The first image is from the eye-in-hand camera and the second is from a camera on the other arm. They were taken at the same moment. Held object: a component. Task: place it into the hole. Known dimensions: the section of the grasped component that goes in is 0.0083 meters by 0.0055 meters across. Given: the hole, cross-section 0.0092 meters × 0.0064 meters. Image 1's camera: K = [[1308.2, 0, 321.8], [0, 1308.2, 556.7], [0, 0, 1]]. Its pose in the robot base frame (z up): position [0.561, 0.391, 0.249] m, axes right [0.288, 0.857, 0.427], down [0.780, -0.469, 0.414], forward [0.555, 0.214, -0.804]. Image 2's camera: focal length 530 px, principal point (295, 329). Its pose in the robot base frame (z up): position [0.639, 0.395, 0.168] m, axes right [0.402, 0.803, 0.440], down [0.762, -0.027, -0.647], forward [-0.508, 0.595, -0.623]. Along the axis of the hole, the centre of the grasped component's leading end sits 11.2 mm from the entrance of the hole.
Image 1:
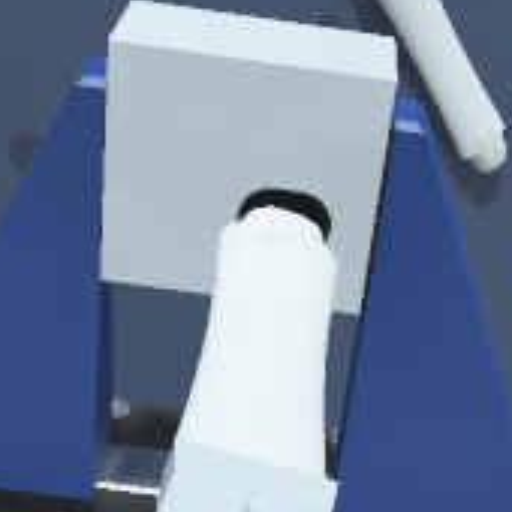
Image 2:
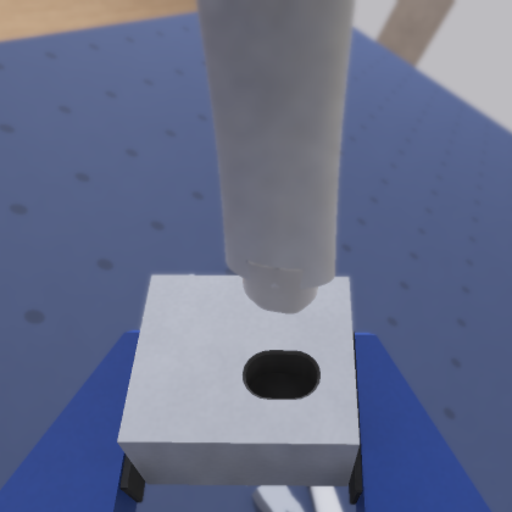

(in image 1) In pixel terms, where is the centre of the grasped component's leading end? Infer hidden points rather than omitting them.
(282, 230)

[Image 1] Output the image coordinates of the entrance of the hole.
(284, 223)

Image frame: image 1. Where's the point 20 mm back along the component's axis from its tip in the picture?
(269, 324)

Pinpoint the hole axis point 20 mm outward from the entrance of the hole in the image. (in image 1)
(272, 304)

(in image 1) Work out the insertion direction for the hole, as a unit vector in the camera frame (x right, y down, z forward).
[0.03, -0.59, 0.81]

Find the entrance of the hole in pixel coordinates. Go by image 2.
(281, 374)

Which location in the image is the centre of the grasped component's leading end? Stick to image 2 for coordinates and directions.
(280, 297)

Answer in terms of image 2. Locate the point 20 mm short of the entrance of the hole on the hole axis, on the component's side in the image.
(278, 273)

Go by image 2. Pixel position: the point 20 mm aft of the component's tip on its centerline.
(277, 153)

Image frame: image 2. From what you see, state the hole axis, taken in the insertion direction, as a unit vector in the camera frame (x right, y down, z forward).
[-0.01, 0.56, 0.83]

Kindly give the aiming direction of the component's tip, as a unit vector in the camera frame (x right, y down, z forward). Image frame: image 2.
[-0.01, 0.54, 0.84]

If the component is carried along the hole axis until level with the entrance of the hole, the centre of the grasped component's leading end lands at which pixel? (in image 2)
(282, 349)

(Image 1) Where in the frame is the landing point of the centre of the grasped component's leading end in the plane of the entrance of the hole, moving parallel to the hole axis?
(288, 189)

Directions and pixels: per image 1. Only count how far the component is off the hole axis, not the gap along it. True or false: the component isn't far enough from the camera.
True

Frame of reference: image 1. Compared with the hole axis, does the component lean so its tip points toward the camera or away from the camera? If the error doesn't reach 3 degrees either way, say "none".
none

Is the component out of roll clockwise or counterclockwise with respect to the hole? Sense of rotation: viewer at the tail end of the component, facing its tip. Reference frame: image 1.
Clockwise

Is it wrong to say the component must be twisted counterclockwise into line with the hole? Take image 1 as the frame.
No
